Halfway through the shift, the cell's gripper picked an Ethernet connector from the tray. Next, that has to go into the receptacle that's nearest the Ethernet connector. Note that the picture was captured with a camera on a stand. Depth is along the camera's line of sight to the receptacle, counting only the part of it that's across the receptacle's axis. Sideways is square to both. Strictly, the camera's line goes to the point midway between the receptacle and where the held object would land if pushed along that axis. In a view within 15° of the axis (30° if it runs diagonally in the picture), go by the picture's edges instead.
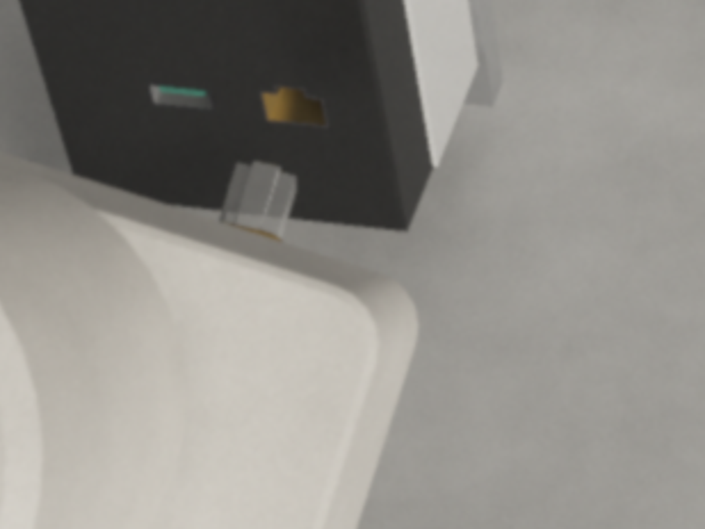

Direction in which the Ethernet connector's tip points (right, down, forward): [0.15, -0.83, 0.54]

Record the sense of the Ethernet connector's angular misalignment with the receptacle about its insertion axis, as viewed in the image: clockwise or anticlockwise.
clockwise

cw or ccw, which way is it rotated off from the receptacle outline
cw

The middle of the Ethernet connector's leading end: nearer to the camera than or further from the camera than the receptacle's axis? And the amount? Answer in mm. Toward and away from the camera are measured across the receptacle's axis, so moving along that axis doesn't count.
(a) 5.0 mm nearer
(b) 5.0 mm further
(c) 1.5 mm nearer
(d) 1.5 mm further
d
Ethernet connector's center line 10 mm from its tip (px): [253, 219]
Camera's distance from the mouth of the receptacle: 52.3 cm
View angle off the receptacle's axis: 48°
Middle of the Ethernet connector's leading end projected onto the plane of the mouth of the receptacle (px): [295, 115]
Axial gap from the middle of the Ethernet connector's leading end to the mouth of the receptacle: 17.8 mm
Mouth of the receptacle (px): [294, 109]
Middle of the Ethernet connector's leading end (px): [267, 176]

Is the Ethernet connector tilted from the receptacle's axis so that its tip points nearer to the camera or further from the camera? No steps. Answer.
Nearer

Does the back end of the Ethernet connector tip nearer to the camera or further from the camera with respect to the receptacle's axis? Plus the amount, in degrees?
Further, 12°
